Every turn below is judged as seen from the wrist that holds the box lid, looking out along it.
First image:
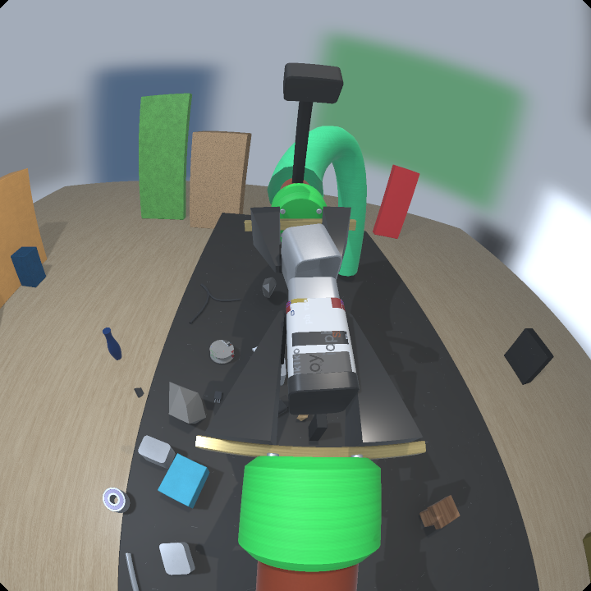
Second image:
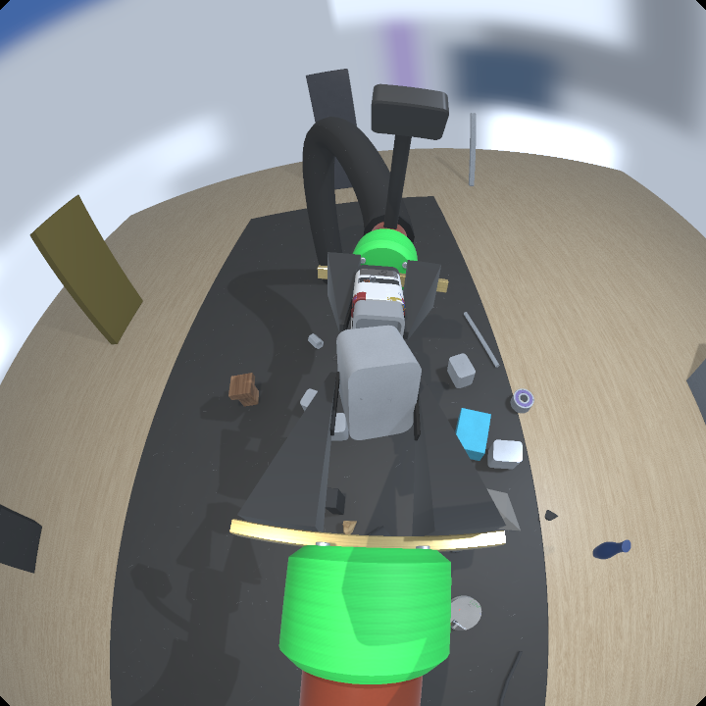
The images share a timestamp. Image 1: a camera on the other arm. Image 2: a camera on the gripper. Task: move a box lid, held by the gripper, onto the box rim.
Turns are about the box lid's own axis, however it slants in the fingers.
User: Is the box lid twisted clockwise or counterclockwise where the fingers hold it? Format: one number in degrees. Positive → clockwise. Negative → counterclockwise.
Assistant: -3.2

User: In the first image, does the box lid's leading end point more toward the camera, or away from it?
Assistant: toward
